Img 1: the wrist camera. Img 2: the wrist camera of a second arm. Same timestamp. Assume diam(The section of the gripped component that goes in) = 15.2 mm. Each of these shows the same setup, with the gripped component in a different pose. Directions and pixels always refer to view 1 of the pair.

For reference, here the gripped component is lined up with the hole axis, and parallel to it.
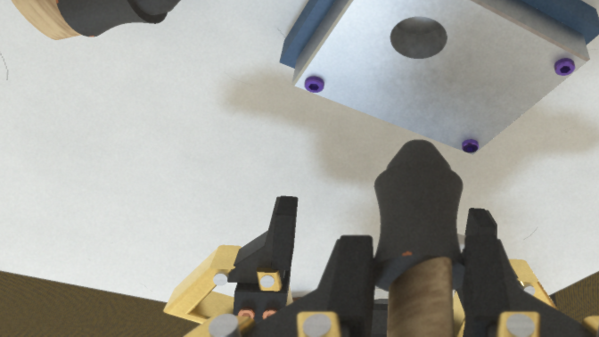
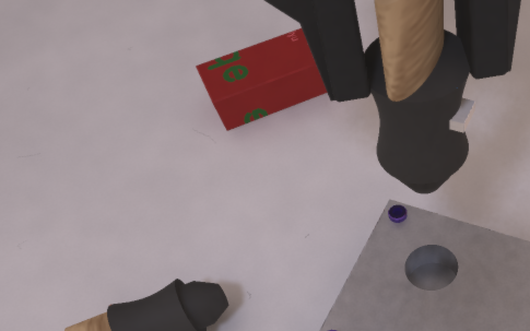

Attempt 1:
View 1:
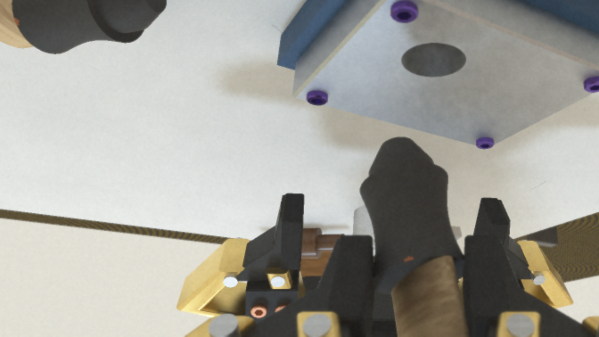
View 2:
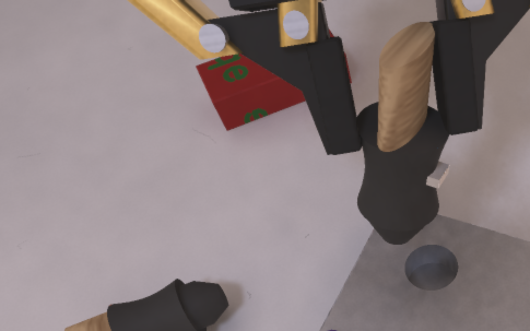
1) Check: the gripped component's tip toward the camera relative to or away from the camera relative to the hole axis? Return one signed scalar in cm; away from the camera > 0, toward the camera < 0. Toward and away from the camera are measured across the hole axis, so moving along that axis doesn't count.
+0.20
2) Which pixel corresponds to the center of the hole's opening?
(433, 60)
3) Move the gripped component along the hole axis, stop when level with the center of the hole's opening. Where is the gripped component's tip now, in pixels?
(398, 64)
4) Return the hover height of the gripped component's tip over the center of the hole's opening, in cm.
2.26 cm

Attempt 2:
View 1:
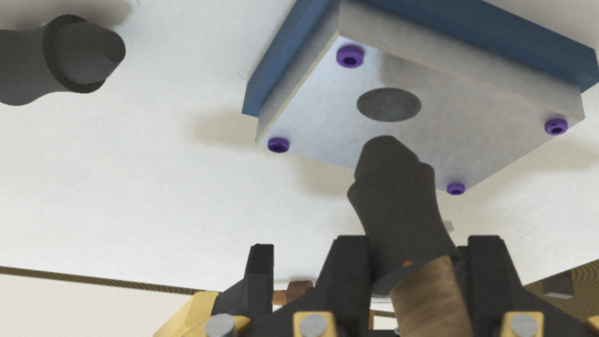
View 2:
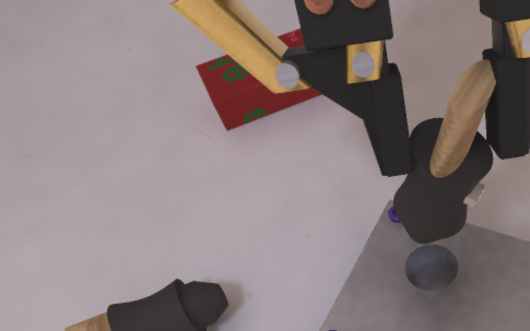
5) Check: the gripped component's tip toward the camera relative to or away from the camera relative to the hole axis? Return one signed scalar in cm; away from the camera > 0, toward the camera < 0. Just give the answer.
-0.37
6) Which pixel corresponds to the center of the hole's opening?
(388, 105)
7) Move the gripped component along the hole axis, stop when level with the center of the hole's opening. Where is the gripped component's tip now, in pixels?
(381, 97)
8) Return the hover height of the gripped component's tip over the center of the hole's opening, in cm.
1.31 cm

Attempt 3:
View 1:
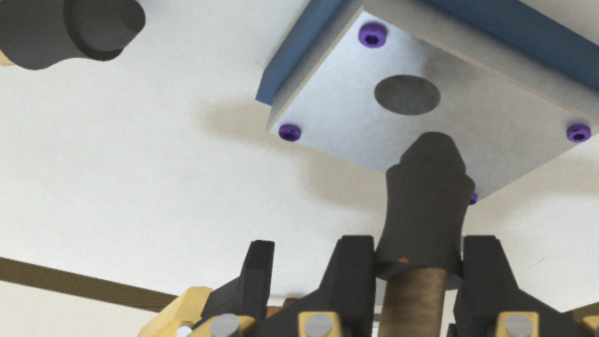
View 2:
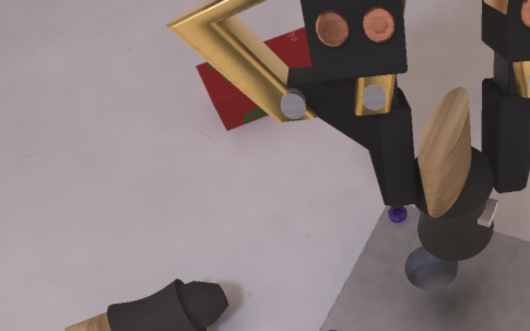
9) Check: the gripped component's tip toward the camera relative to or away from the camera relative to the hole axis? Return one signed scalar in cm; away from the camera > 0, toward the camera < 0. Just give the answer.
+0.11
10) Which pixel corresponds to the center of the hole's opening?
(407, 96)
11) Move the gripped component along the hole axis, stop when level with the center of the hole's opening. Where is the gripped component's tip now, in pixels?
(439, 101)
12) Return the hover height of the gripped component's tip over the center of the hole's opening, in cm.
1.12 cm

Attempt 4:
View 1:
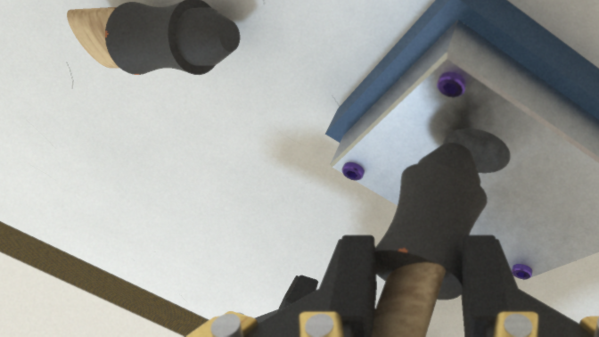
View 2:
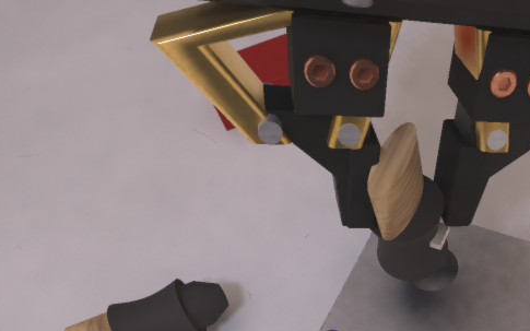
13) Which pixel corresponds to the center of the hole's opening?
(476, 151)
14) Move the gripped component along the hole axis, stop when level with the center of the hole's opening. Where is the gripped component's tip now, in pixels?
(457, 147)
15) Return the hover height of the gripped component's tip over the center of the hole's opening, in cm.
0.18 cm

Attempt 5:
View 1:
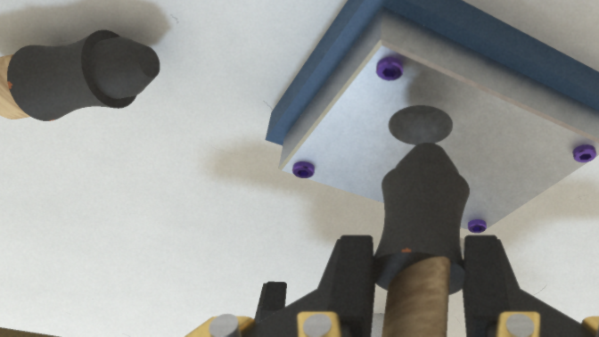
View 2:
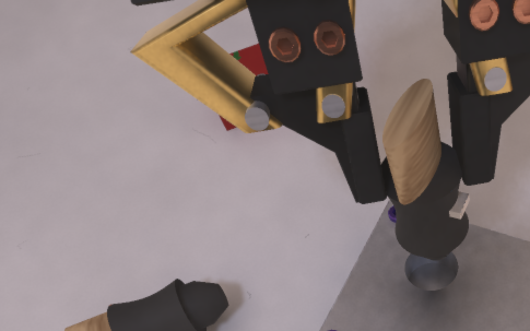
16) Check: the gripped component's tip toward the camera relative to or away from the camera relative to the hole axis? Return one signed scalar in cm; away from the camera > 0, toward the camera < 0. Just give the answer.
-0.04
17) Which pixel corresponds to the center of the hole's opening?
(420, 126)
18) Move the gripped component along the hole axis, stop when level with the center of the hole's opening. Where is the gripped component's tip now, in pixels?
(428, 125)
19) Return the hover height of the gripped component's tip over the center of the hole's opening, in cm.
0.86 cm
